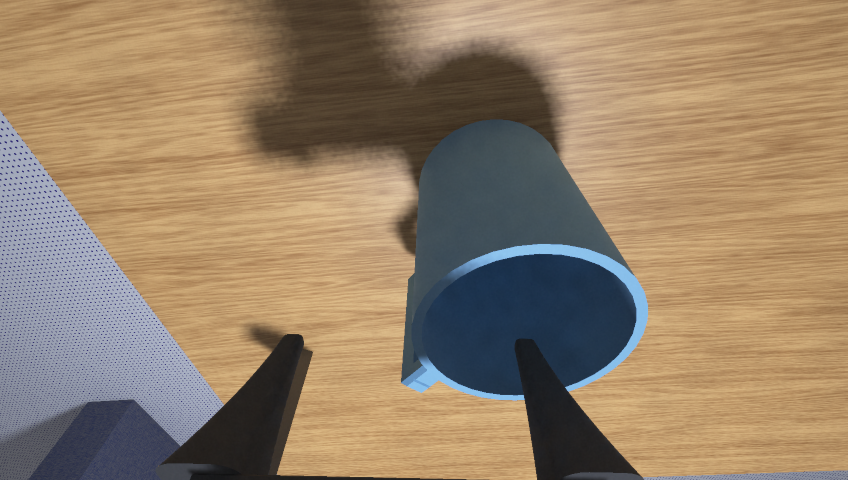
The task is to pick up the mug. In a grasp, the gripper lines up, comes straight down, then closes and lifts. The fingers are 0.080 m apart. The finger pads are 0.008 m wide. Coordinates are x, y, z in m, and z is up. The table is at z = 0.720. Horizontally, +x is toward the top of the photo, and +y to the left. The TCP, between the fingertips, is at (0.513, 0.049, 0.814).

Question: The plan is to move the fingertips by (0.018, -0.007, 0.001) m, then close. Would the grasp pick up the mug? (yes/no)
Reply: yes

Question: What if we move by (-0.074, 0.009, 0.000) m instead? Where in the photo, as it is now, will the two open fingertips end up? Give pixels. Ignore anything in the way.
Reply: (312, 437) and (475, 441)

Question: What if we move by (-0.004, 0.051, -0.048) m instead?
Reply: (226, 264) and (390, 267)
